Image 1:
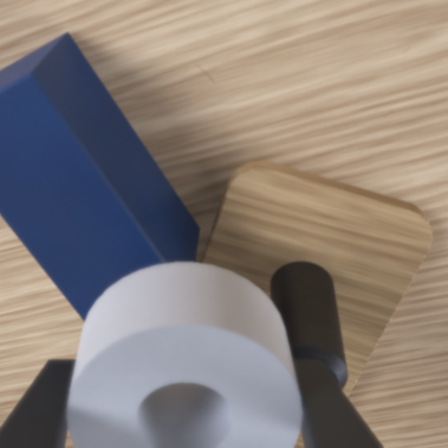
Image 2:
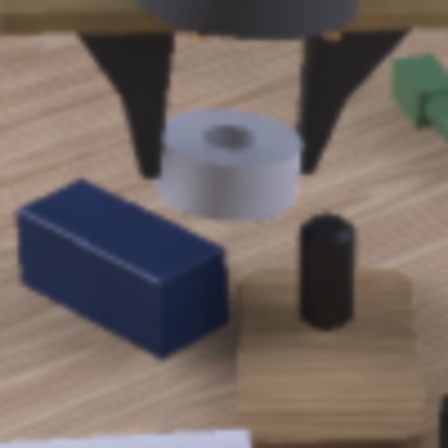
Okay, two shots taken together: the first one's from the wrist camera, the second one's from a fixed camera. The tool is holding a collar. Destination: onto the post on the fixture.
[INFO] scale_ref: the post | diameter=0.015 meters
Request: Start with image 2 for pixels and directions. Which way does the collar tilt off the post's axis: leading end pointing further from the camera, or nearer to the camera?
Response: Nearer

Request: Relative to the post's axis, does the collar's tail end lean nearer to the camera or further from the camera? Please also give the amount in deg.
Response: 5° further

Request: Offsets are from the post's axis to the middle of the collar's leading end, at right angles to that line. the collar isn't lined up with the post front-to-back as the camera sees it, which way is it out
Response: back, away from the camera

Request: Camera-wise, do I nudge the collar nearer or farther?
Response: nearer

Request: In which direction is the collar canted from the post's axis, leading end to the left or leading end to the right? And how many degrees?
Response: 6° left

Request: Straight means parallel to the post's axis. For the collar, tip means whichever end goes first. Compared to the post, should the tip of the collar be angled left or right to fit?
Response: Right.
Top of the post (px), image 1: (310, 382)
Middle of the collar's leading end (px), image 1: (183, 347)
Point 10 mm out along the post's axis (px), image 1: (314, 427)
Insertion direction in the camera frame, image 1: [0.12, -0.40, 0.91]
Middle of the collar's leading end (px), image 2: (225, 192)
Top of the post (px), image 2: (327, 224)
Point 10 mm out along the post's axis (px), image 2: (327, 191)
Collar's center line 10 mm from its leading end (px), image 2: (228, 158)
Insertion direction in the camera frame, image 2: [0.01, 0.87, 0.49]
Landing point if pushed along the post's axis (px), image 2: (225, 213)
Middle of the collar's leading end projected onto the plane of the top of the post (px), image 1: (187, 322)
